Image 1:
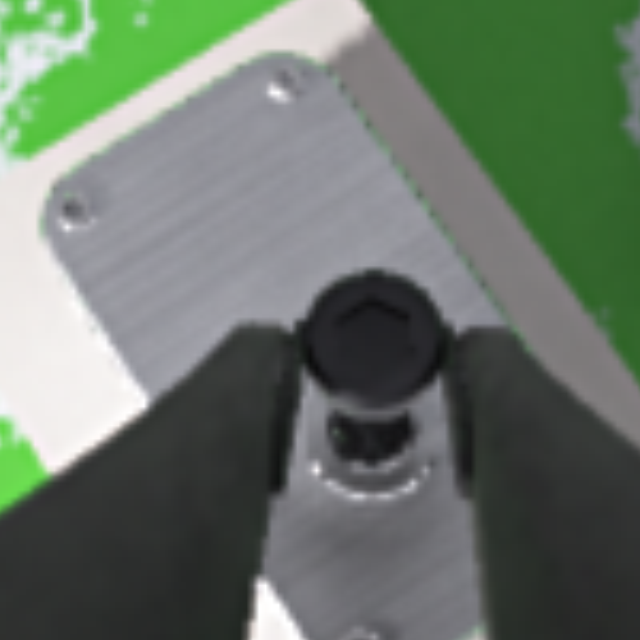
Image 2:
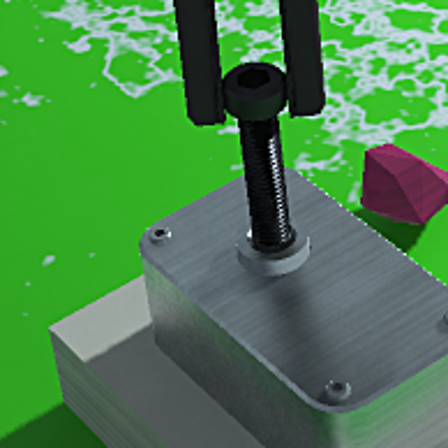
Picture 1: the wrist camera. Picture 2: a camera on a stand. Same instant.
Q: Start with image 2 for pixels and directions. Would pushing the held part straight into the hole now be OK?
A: Yes. It's lined up and straight, so slide it straight in.
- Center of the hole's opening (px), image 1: (372, 427)
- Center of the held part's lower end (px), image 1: (372, 427)
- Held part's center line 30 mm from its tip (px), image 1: (373, 361)
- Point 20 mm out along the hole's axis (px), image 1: (373, 386)
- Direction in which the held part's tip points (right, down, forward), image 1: [0.03, 0.34, 0.94]
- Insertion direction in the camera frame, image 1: [0.03, 0.34, 0.94]
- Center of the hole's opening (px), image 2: (271, 236)
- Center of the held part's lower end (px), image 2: (272, 236)
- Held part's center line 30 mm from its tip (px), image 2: (257, 117)
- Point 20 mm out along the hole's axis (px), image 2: (262, 158)
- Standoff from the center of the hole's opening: 0.2 mm
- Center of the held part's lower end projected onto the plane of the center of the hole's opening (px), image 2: (272, 236)
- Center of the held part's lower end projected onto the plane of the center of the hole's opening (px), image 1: (372, 427)
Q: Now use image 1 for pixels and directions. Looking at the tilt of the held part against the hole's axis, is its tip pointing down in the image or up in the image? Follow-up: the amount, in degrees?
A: 0 degrees
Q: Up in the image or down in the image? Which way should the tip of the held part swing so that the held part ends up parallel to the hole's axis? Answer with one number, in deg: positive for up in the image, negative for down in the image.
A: 0
